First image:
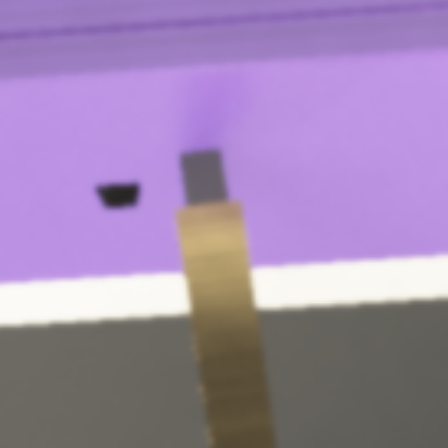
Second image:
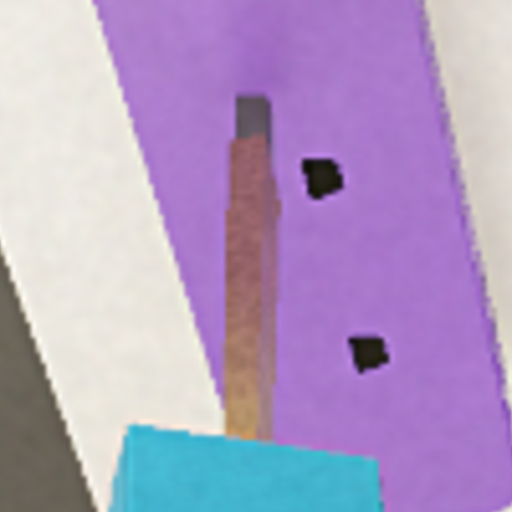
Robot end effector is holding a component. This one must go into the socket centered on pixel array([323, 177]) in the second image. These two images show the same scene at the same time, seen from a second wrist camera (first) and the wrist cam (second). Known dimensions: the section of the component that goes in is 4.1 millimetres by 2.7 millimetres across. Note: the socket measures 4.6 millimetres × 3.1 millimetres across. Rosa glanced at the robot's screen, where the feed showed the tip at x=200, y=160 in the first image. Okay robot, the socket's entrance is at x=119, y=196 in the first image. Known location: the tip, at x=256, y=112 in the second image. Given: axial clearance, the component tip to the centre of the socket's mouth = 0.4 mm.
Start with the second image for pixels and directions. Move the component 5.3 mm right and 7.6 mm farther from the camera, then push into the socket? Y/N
No. Swing the component's tail end 7.2° farther from the camera, pivoting on its tip. Then make that move, and push it straight in.
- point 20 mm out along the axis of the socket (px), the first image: x=101, y=346
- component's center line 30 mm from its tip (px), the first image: x=235, y=391
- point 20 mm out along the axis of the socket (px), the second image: x=336, y=360
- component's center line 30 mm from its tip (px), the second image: x=249, y=357
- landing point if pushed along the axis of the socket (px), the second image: x=255, y=108
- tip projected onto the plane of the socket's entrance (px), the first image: x=201, y=158
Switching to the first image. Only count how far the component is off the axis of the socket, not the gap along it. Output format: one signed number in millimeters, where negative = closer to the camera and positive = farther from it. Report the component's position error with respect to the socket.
-5.4
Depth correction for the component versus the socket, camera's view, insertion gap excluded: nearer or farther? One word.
farther
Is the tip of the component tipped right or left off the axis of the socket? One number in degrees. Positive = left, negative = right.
7.2
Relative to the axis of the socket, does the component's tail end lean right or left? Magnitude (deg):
right, 7.2°
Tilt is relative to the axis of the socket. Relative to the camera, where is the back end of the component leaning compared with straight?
Toward the camera
